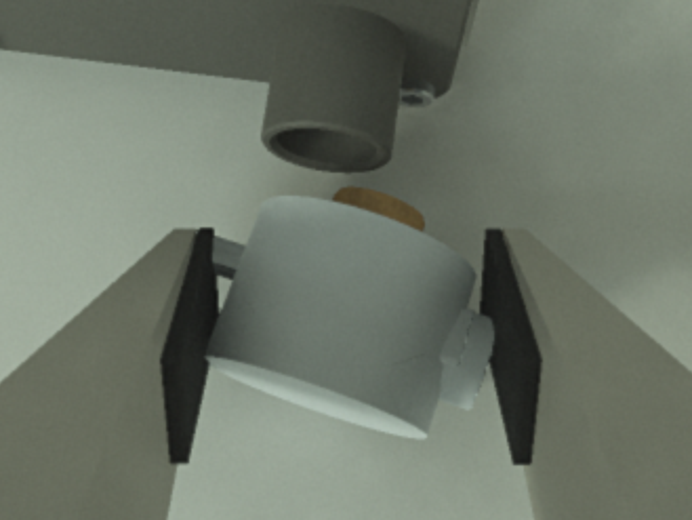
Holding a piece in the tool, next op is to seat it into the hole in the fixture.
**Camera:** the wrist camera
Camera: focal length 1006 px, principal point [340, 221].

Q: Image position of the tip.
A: [380, 206]
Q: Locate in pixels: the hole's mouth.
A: [325, 150]
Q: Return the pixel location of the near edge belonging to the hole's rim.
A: [326, 132]
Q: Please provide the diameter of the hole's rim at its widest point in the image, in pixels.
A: 102 px
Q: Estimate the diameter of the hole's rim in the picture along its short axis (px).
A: 35 px
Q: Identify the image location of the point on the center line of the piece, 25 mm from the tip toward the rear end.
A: [320, 381]
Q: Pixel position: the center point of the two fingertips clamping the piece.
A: [349, 273]
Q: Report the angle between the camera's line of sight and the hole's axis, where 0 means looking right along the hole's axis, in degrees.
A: 70°
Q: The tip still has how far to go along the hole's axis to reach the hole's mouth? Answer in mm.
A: 4.9 mm
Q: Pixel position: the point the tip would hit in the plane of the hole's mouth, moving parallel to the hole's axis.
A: [384, 172]
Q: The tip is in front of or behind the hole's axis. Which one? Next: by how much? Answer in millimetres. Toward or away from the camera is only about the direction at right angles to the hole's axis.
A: behind, 5.4 mm
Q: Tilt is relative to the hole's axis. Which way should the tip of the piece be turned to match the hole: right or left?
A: Left
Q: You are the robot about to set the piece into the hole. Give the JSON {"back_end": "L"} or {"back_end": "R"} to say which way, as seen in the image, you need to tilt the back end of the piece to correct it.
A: {"back_end": "R"}
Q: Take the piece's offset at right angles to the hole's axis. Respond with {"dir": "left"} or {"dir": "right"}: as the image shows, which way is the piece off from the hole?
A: {"dir": "right"}
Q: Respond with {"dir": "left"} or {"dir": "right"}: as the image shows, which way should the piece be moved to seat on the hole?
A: {"dir": "left"}
